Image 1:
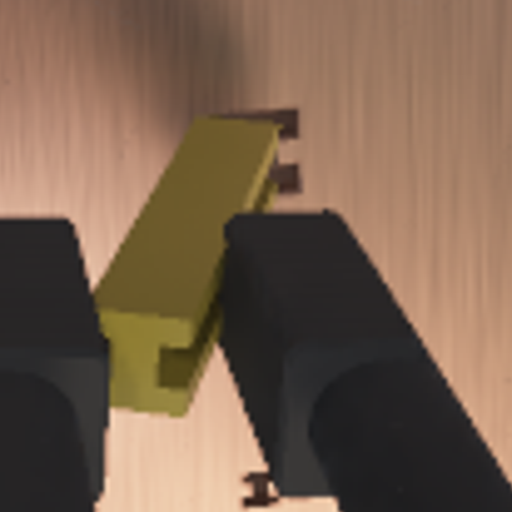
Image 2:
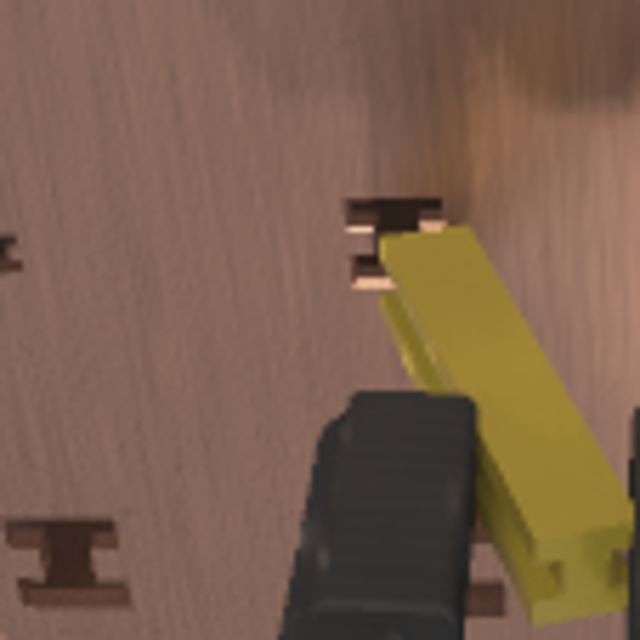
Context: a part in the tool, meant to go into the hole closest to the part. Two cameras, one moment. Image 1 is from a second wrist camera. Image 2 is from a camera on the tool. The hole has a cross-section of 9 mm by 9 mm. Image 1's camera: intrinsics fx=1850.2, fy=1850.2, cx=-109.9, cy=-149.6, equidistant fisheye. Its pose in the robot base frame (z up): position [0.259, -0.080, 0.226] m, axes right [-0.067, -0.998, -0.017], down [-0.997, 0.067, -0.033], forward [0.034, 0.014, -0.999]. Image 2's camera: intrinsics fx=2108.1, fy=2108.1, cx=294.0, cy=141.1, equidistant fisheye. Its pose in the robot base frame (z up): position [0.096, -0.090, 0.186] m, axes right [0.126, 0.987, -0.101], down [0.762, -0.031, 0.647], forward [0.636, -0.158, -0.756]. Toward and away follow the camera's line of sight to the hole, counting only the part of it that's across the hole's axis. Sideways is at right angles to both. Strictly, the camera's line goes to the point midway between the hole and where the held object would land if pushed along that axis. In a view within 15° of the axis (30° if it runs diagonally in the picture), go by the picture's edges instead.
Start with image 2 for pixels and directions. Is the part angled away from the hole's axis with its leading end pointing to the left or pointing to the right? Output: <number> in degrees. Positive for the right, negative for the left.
-19

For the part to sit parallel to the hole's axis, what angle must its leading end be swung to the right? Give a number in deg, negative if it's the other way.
19

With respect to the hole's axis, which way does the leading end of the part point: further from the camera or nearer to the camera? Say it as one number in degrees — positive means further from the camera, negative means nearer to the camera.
4

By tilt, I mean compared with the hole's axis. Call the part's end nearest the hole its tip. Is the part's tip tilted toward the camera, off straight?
No.

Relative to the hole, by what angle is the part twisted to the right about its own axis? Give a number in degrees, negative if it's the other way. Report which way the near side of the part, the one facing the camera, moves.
5

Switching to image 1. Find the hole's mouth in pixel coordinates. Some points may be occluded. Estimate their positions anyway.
(255, 155)

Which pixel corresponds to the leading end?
(235, 159)

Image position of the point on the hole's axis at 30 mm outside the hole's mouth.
(319, 268)

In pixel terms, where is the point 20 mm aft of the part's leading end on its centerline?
(199, 234)

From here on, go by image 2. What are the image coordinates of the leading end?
(424, 269)

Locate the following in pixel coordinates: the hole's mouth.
(397, 241)

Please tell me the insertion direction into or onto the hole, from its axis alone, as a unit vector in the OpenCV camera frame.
[0.13, -0.48, 0.87]

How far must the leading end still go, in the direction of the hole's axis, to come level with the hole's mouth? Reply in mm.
3.6 mm

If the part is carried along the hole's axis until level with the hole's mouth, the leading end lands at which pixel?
(426, 250)

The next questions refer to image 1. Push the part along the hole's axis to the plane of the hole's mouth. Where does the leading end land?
(229, 147)
